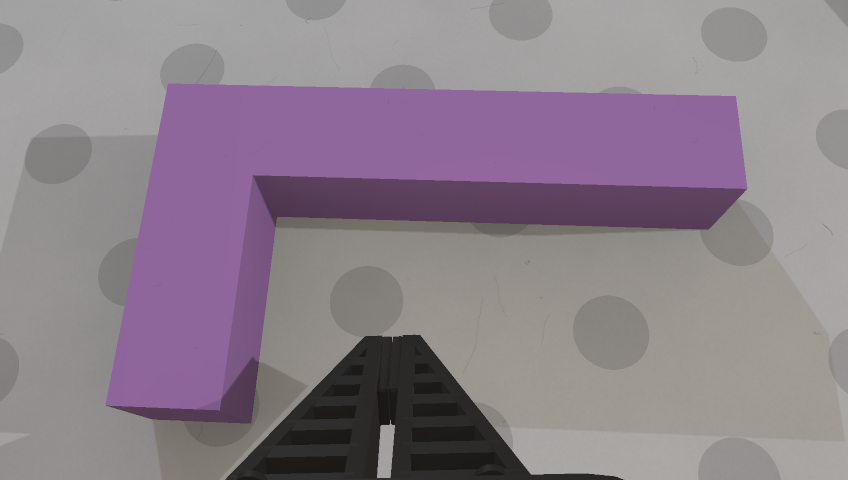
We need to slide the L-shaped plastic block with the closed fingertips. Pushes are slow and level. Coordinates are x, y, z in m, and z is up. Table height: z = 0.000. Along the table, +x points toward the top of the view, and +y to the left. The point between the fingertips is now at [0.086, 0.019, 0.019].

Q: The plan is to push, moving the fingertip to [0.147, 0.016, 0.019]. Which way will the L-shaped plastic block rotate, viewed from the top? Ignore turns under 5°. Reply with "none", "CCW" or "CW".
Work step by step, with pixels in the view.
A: The push goes from [393, 352] to [409, 112].
In the view, it goes mostly up.
The center of mass is at [380, 196]. Projected to the push's height, it's at [377, 186].
The push's line passes right of the center of mass.
Pushing up, right of the center of mass, turns it counterclockwise.
Answer: CCW
